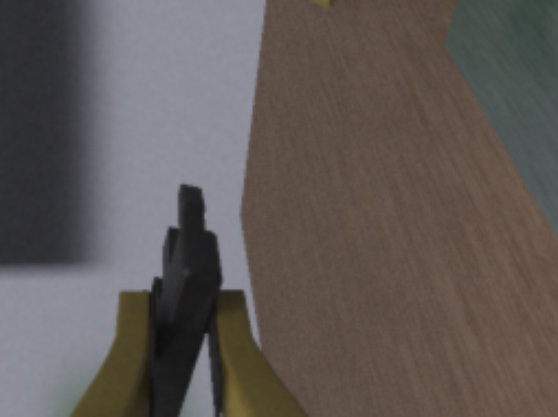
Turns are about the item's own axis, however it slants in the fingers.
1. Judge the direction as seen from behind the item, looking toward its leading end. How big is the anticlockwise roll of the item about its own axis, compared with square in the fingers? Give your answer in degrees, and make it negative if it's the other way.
-13.5
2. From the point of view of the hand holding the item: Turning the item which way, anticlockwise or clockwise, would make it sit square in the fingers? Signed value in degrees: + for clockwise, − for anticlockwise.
-13.5
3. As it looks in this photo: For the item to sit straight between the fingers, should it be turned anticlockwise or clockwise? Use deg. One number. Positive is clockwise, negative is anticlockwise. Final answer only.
-13.5
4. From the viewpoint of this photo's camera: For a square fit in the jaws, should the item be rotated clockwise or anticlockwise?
anticlockwise
